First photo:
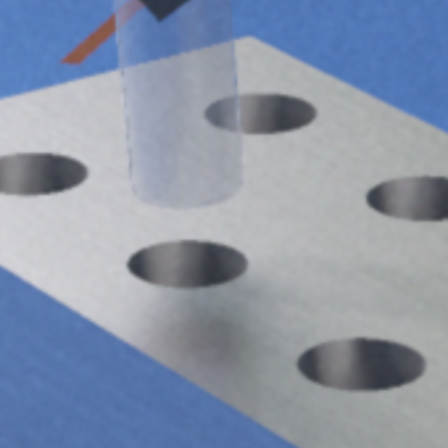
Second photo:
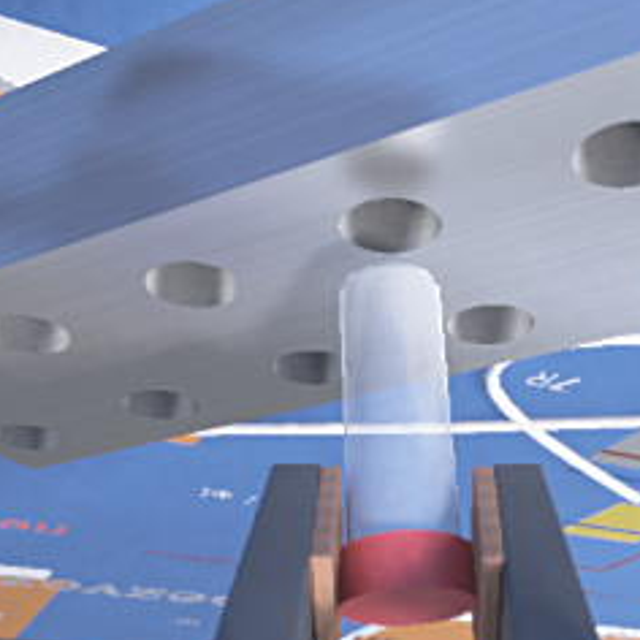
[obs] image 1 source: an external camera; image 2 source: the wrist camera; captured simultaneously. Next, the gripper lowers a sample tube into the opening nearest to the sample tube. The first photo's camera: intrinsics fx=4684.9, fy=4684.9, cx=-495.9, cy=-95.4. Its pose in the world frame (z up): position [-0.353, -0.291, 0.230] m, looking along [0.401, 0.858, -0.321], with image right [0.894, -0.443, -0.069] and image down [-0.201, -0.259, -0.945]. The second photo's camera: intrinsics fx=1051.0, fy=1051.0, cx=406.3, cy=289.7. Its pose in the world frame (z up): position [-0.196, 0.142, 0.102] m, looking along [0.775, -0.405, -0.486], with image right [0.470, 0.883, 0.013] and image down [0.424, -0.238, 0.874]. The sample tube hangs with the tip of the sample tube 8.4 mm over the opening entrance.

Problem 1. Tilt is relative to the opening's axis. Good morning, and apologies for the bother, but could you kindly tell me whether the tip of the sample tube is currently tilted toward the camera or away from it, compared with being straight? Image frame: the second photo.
Away
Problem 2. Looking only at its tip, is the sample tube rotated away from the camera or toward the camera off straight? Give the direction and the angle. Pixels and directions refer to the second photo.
Away from the camera, 2.9°
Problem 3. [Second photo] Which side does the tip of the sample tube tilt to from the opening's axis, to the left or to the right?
left
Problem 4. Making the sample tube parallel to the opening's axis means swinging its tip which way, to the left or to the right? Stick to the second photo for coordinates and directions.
right
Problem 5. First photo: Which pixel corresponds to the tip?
(188, 191)
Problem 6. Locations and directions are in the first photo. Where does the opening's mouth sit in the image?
(187, 264)
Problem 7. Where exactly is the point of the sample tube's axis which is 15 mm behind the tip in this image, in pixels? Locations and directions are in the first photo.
(176, 55)
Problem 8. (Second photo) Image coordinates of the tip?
(389, 286)
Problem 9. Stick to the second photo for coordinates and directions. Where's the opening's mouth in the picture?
(390, 226)
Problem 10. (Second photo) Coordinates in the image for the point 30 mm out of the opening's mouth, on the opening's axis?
(392, 456)
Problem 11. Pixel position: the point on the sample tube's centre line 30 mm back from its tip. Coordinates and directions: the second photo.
(403, 527)
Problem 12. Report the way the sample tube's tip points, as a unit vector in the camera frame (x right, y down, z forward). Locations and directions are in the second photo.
[-0.06, -0.85, 0.53]
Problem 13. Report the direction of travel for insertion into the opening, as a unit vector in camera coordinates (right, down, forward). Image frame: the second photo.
[-0.01, -0.87, 0.49]
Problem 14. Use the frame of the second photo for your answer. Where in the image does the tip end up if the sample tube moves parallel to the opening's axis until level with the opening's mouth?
(388, 227)
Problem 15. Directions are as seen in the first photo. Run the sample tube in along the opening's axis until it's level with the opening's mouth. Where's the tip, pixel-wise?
(189, 264)
